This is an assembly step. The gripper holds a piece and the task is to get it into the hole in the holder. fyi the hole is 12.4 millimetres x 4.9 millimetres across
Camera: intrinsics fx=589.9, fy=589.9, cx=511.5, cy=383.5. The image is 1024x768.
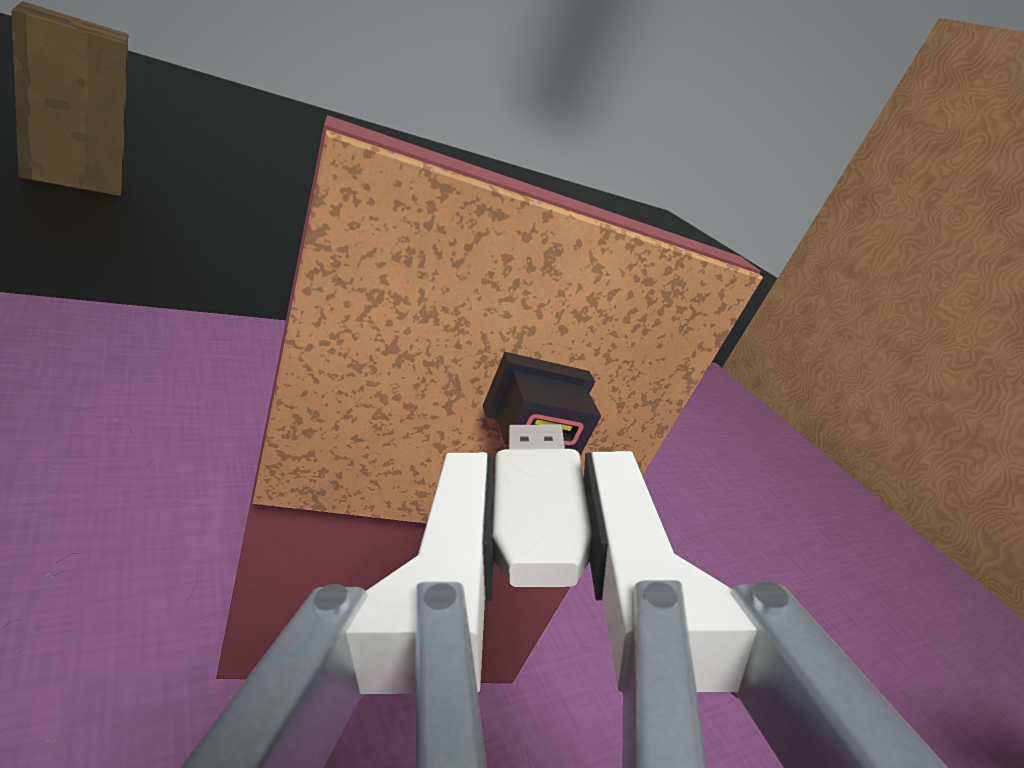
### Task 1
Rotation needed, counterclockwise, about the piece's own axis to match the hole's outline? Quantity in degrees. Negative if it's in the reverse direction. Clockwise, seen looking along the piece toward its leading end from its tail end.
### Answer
-21

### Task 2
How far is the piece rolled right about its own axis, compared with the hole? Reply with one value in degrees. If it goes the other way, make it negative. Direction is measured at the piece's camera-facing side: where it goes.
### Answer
-21

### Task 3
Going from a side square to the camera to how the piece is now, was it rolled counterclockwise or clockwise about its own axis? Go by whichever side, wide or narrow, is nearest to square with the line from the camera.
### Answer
clockwise

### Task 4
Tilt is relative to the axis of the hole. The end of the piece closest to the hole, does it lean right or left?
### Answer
It leans right.

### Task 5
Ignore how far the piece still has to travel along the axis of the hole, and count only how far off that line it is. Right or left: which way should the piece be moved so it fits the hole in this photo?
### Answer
right

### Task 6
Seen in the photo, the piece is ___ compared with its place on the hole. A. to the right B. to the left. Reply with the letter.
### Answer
B

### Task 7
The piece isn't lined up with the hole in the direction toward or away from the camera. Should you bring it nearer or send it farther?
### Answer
Farther

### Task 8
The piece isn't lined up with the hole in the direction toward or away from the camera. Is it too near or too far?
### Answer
Too near

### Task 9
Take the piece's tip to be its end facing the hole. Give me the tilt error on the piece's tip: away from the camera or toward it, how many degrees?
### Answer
Away from the camera, 7°

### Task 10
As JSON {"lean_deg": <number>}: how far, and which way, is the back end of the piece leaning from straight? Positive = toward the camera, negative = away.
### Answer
{"lean_deg": 7}
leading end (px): [535, 432]
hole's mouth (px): [553, 430]
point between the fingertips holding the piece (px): [538, 480]
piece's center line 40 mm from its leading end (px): [543, 566]
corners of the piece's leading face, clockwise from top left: [509, 424], [561, 423], [561, 439], [509, 440]
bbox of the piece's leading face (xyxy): [509, 423, 561, 440]
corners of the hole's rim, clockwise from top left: [533, 417], [579, 426], [571, 441], [526, 433]
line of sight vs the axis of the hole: 41°
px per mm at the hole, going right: 4.1
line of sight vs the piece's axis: 35°
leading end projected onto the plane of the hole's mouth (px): [530, 419]
